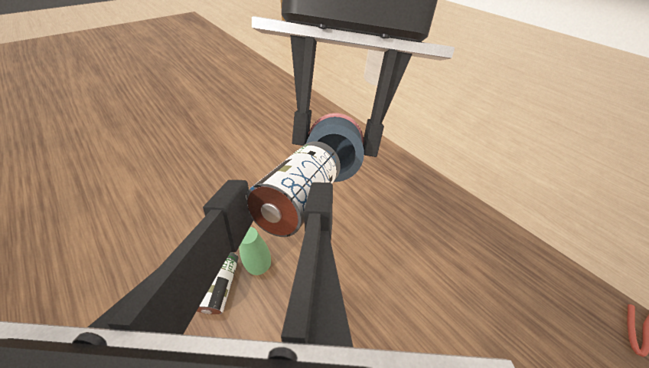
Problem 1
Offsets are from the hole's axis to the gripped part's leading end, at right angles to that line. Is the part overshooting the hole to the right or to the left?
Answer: left

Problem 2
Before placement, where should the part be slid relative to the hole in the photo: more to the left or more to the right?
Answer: It should be slid more to the right.

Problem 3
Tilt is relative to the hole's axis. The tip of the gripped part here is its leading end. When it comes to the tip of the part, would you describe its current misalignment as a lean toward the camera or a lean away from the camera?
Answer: Toward

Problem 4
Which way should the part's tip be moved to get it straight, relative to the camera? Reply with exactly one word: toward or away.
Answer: away

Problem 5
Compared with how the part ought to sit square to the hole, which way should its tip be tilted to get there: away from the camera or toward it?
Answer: Away from the camera

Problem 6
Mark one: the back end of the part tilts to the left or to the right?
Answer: left

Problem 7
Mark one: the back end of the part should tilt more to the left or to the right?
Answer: right
